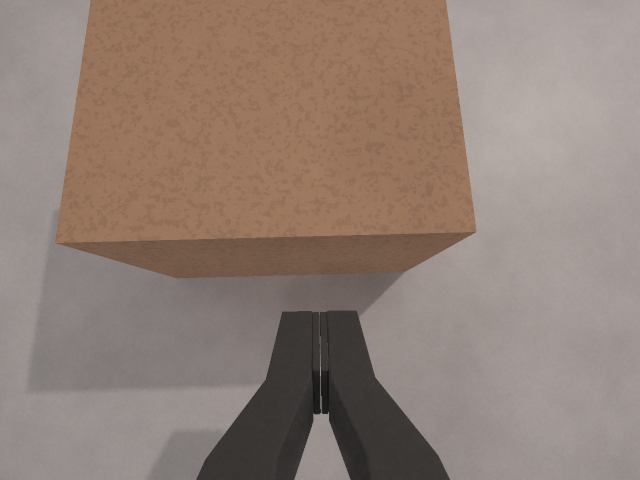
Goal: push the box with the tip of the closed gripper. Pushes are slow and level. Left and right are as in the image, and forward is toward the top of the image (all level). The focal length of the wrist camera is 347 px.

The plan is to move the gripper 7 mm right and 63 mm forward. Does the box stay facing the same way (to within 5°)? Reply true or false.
false

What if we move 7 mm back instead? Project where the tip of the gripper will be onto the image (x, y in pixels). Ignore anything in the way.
[319, 358]

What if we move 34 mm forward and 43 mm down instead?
[319, 251]
